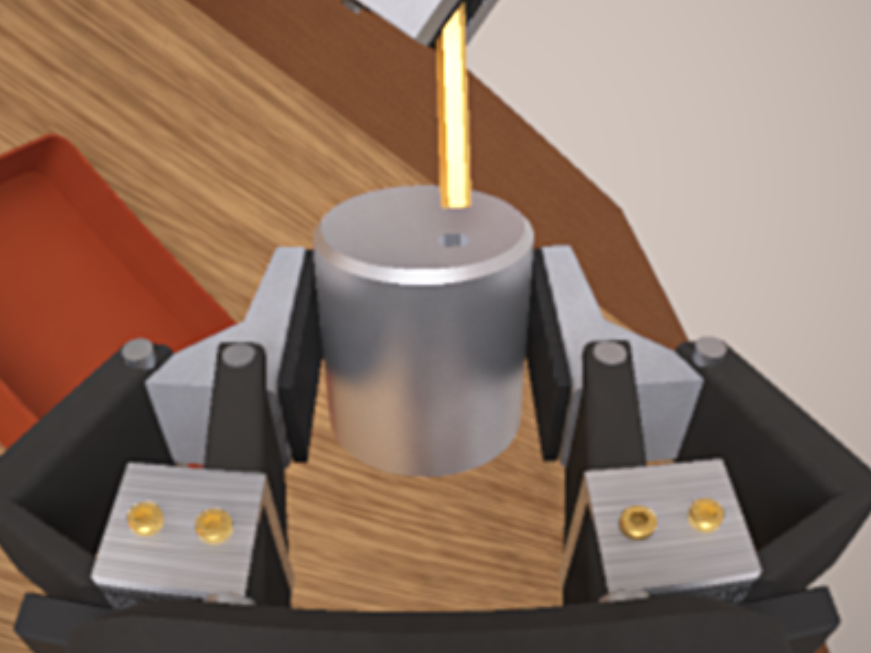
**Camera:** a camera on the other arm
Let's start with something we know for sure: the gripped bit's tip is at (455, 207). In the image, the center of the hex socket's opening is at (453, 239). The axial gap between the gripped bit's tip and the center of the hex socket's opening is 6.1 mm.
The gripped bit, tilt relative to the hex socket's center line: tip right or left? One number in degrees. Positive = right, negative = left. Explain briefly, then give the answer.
Tip at (455, 207)
20 mm back along its center line: (451, 72)
If it were straight, that would be at (457, 73)
The difference has a component of 5.5 px left
At about 6.97 px/mm, that's 5.5 / 6.97 = 0.8 mm
Its back end leans asin(0.8 / 20) = 2° that way, so its tip points right
=> 2

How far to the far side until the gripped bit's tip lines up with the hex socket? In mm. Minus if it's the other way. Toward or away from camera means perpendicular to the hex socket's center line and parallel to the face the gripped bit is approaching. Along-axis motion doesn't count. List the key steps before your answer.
Tip at (455, 207), hex socket at (453, 239)
Gap along the axis ≈ 6.1 mm
Pushed straight in, it lands at (455, 244)
Its miss has a component of 4.8 px to the near side
Scale that way ≈ 2.86 px/mm
Offset = 4.8 / 2.86 = 1.7 mm
=> 1.7

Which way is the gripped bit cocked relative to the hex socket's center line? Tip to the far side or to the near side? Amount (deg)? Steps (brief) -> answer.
If it were straight, the gripped bit would be seen about 67° from end-on
It's seen about 89° from end-on
Its back end leans 89 - 67 = 22° to the far side, so its tip points to the near side
=> 22° to the near side

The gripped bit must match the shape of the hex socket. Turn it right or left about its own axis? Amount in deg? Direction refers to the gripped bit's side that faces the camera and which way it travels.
Can't tell exactly from this view: probably between 31° left and 3° right. I'd look again from closer, or from another side.

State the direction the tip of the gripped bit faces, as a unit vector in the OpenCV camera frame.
[0.03, 1.00, -0.02]

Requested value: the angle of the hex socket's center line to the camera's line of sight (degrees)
64

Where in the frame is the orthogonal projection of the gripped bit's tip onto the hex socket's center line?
(454, 203)
